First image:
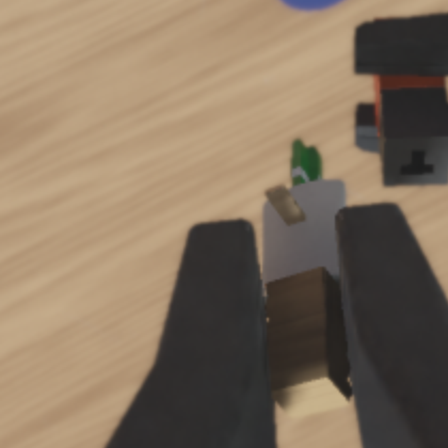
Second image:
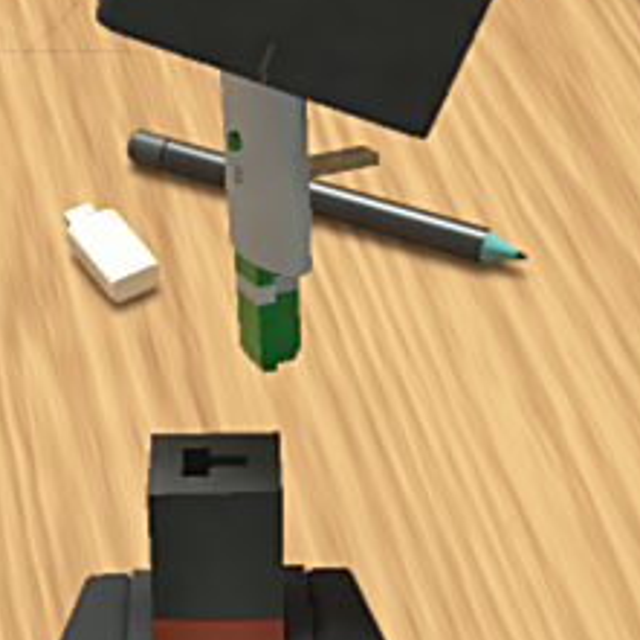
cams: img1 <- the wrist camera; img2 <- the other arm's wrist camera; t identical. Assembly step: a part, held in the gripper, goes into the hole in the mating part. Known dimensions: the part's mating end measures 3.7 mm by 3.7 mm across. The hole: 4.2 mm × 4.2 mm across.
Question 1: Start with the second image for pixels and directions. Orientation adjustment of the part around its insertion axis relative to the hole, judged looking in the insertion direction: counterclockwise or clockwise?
clockwise

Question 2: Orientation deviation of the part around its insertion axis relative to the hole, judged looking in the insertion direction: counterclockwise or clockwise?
counterclockwise

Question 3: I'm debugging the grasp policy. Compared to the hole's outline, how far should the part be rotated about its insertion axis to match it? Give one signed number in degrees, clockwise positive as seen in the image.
23°

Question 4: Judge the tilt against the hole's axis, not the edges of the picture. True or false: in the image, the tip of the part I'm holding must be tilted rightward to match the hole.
False

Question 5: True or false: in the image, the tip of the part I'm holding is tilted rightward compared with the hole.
True

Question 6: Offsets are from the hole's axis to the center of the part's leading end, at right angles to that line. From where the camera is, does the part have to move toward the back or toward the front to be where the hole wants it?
front

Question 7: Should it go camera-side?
Yes.

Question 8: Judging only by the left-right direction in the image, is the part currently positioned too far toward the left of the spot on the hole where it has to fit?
No
